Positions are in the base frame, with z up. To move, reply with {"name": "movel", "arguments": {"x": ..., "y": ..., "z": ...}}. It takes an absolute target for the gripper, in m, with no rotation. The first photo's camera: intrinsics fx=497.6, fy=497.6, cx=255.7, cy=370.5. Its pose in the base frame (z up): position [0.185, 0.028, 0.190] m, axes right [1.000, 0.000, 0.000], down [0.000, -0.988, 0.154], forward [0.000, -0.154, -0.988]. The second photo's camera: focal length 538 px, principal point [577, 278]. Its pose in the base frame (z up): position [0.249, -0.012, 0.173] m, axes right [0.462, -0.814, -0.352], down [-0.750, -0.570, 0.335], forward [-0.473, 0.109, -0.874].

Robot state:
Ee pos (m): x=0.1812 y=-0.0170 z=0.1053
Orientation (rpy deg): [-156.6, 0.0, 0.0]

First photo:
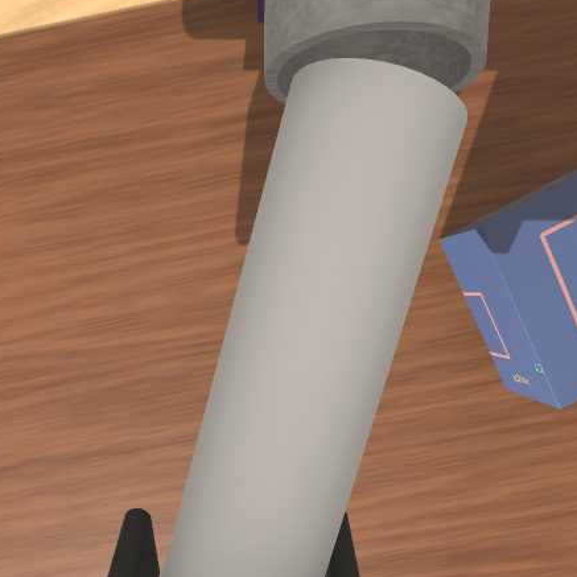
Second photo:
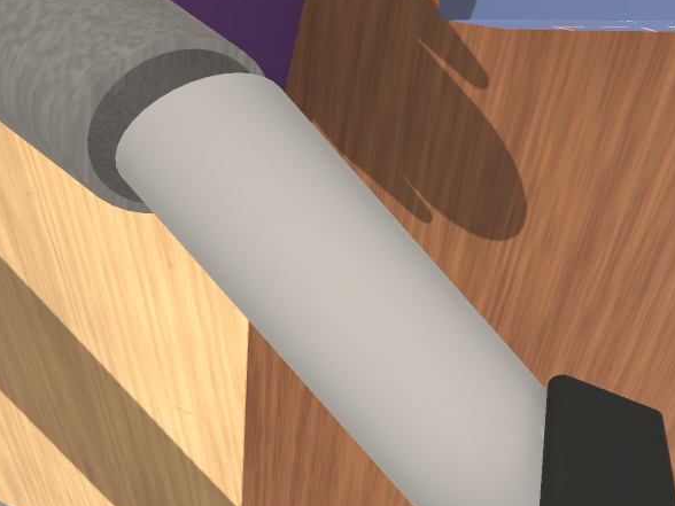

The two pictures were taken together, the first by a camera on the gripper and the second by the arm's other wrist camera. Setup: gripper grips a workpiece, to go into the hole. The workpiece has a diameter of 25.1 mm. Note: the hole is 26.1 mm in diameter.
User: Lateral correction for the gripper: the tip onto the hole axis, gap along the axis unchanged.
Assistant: {"name": "movel", "arguments": {"x": 0.1800, "y": -0.0170, "z": 0.1062}}
